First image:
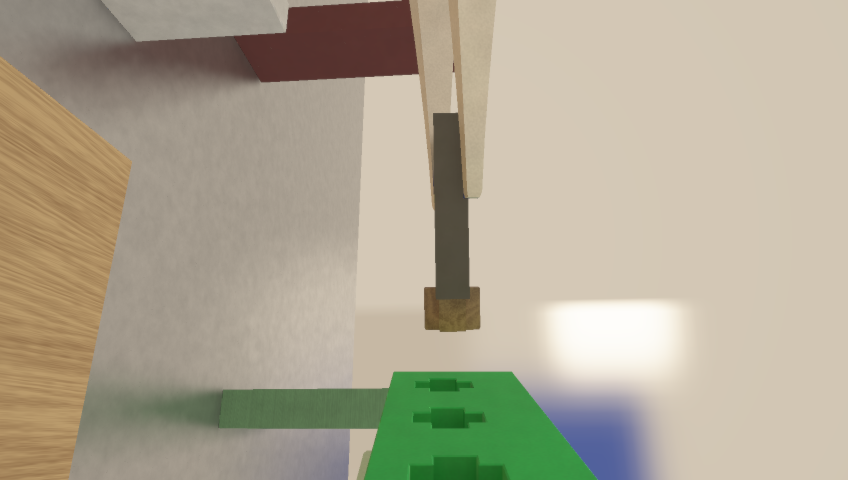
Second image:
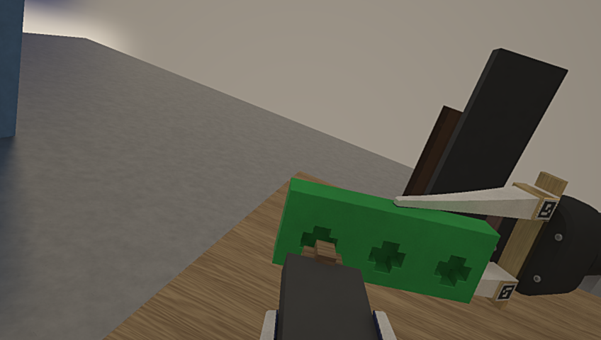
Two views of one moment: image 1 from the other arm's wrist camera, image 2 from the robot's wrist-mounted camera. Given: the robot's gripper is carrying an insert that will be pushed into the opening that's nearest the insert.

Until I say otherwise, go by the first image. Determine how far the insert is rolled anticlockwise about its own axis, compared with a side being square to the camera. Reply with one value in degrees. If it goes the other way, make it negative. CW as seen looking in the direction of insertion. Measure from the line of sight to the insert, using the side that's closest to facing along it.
1
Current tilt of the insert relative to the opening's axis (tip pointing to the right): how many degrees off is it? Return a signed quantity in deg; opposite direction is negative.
1
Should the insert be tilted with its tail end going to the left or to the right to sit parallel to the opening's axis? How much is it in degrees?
1° right
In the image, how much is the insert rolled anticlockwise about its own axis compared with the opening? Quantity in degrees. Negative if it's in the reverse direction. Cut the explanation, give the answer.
-2
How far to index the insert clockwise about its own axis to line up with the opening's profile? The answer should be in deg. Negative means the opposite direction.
-2
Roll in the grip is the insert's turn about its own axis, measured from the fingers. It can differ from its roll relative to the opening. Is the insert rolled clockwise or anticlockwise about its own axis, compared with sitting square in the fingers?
clockwise
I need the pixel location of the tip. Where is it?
(452,328)
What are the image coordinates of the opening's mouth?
(443,384)
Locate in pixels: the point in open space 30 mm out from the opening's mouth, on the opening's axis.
(443,300)
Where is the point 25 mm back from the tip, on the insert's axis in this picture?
(451,259)
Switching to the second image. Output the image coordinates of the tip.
(319,256)
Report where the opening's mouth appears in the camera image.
(318,243)
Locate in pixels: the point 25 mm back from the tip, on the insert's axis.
(322,287)
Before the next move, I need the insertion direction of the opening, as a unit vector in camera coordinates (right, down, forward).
[0.00, -0.33, 0.95]
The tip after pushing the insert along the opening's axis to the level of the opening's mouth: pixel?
(318,238)
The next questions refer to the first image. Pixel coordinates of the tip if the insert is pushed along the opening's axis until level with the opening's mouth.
(452,383)
